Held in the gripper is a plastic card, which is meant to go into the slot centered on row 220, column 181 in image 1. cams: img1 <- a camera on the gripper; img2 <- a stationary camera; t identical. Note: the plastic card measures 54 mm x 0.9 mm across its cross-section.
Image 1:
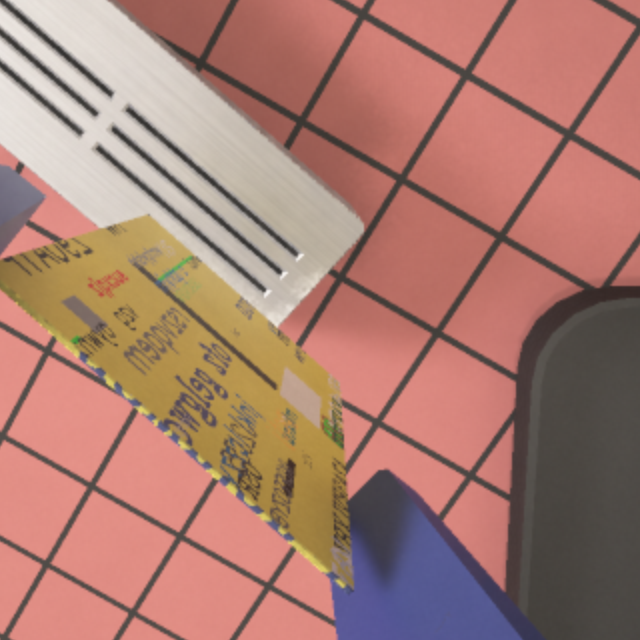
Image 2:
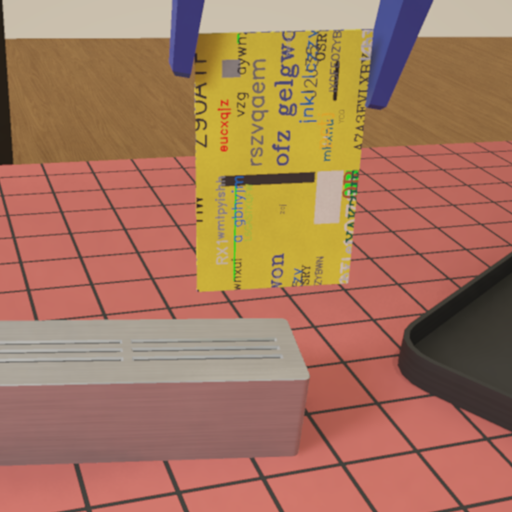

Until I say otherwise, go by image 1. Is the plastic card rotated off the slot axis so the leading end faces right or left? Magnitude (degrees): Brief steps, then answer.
Leading end at (242, 299)
50 mm back along its center line: (210, 354)
If it were straight, that would be at (223, 370)
The difference has a component of 12.5 px left
At about 6.54 px/mm, that's 12.5 / 6.54 = 1.9 mm
Its back end leans asin(1.9 / 50) = 2° that way, so its leading end points right
Answer: right, 2 deg
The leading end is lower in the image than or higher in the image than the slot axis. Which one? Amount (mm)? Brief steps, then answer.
Leading end at (242, 299), slot at (181, 220)
Gap along the axis ≈ 28.6 mm
Pushed straight in, it lands at (249, 274)
Its miss has a component of 53.4 px down in the image
Scale that way ≈ 4.04 px/mm
Offset = 53.4 / 4.04 = 13.2 mm
Answer: lower, 13.2 mm
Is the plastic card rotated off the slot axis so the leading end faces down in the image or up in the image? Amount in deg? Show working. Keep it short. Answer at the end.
Leading end at (242, 299)
50 mm back along its center line: (210, 354)
If it were straight, that would be at (223, 370)
The difference has a component of 15.3 px up in the image
At about 6.3 px/mm, that's 15.3 / 6.3 = 2.4 mm
Its back end leans asin(2.4 / 50) = 3° that way, so its leading end points down in the image
Answer: down, 3 deg
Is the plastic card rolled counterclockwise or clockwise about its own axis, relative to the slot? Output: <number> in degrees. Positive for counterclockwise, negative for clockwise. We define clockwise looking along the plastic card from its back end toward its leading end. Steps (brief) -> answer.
Across its leading end, its midline runs from (152, 220) to (333, 379)
Matched to the slot, that would run from (151, 220) to (333, 379)
So it's rolled about 0°
Answer: 0
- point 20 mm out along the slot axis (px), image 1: (169, 231)
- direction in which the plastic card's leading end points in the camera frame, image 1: [0.14, -0.17, 0.98]
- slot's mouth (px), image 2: (208, 357)
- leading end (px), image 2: (273, 287)
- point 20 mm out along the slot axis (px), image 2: (211, 310)
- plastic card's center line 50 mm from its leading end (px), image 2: (279, 149)
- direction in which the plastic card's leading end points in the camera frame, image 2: [0.00, 0.86, 0.51]
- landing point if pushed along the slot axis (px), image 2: (265, 355)
